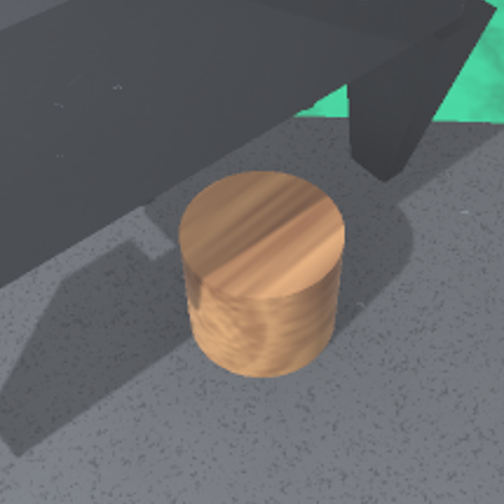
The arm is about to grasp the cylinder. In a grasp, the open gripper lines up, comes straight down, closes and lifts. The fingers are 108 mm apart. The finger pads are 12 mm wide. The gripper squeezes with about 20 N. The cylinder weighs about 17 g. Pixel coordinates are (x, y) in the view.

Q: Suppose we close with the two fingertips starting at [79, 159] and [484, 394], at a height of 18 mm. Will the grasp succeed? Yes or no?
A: Yes
